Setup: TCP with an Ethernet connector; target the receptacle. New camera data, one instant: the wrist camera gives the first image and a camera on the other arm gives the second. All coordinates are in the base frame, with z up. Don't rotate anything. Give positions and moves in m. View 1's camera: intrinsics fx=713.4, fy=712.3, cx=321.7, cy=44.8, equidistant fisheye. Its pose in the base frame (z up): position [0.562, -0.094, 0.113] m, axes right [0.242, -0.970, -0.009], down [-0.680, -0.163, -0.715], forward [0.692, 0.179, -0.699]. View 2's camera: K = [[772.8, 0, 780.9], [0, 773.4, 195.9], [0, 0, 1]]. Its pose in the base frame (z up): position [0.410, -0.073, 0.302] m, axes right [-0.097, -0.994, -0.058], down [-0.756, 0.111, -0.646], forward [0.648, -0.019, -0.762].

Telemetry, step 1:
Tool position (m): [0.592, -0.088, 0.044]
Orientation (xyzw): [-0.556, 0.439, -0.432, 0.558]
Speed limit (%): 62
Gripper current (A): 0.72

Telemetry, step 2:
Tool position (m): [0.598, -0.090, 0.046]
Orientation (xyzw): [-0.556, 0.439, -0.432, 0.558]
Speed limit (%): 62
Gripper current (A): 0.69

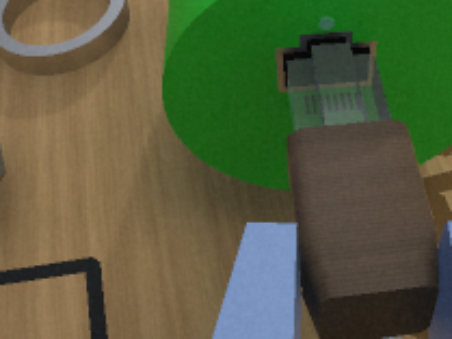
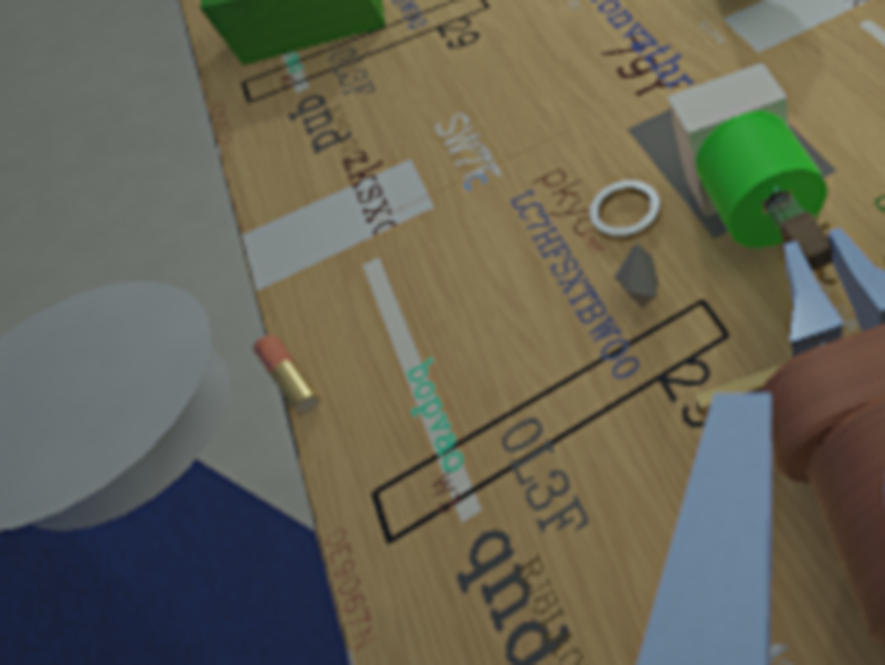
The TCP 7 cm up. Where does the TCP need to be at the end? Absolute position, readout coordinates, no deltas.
[0.598, -0.090, 0.116]
